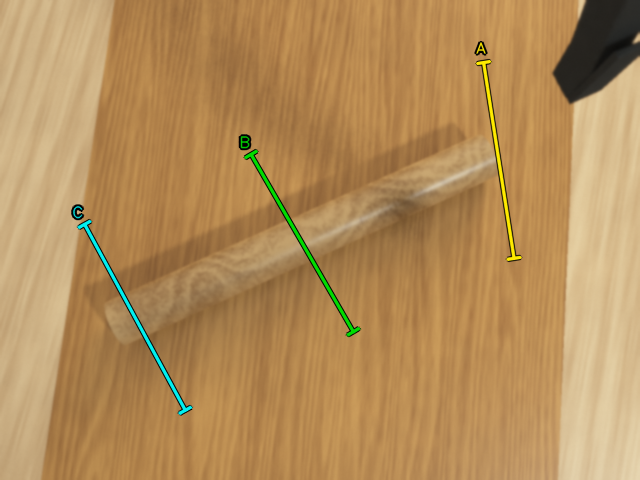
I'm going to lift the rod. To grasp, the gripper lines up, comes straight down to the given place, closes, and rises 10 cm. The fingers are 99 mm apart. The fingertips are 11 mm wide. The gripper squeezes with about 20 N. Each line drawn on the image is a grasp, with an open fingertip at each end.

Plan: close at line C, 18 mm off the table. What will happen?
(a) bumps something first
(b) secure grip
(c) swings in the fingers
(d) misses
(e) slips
e
